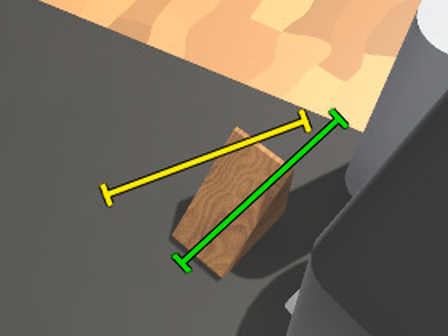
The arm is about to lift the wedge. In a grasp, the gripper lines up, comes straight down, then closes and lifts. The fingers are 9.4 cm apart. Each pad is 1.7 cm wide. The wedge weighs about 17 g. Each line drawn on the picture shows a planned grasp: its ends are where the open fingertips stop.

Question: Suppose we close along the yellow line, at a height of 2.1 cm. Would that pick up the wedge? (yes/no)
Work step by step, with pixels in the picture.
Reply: Open fingertips: [106, 194] and [305, 120]
Way in: clear.
The fingers overlap it by 1.7 cm from their tips.
They meet a corner or a slope.
That's too steep for friction to hold.
Answer: no
